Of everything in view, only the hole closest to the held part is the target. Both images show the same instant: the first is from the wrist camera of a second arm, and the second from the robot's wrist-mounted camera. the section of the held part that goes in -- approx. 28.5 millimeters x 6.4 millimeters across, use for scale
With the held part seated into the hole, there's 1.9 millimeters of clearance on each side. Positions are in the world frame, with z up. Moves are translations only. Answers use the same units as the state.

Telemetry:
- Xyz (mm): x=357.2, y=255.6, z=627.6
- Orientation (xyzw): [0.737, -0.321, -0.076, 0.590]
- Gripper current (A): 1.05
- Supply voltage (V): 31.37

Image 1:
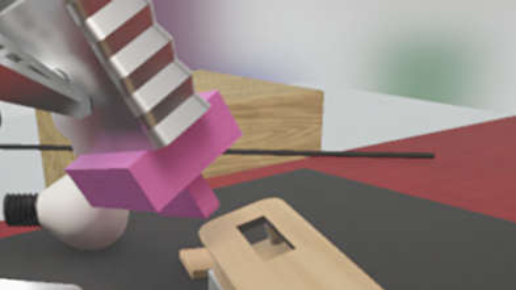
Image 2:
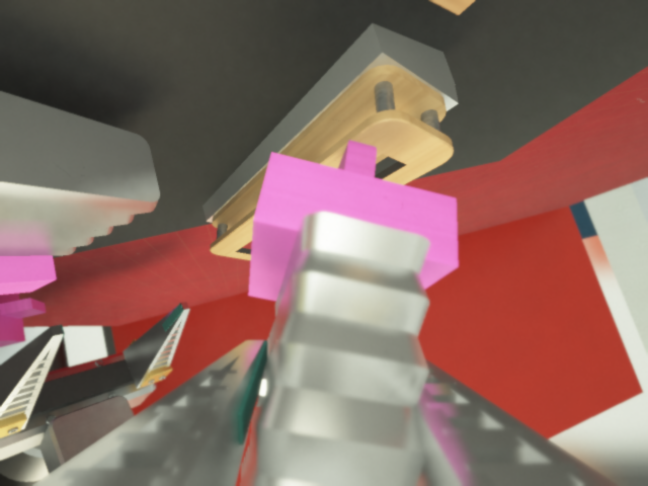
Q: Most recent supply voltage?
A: 31.37 V

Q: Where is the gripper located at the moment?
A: x=357.2, y=255.6, z=627.6
